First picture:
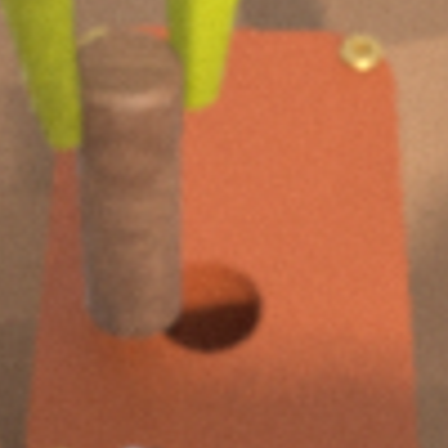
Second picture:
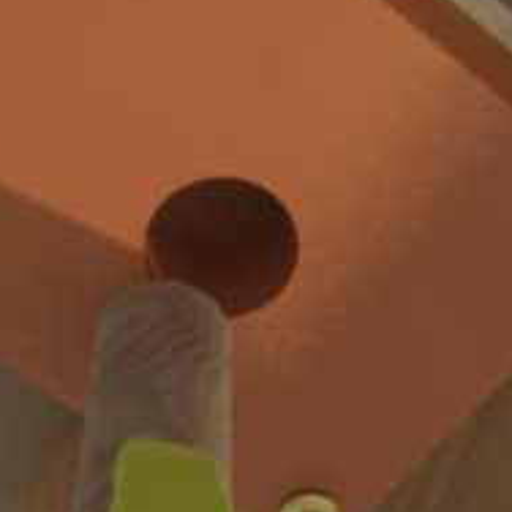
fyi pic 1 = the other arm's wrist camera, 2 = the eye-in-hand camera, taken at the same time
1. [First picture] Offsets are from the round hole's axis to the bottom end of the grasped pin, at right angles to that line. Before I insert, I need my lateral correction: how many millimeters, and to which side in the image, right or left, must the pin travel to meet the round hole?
11 mm, right

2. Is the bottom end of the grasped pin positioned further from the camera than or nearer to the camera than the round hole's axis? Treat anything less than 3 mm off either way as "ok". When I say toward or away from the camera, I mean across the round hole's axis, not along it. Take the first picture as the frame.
ok

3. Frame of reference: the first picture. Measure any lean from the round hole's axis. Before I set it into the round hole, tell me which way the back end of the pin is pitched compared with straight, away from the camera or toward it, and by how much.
Away from the camera by 3°

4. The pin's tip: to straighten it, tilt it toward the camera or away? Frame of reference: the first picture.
Away, by 3°.

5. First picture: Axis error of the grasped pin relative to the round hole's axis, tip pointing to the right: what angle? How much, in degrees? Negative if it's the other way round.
-1
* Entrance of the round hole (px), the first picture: (207, 306)
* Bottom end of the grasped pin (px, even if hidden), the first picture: (133, 304)
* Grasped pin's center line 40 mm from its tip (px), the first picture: (128, 116)
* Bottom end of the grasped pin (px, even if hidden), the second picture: (163, 335)
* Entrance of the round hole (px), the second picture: (220, 249)
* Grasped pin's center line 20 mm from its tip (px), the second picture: (157, 429)
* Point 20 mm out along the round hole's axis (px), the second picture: (227, 343)
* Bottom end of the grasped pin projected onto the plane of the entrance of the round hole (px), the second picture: (163, 328)
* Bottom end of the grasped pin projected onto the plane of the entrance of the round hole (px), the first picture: (133, 310)
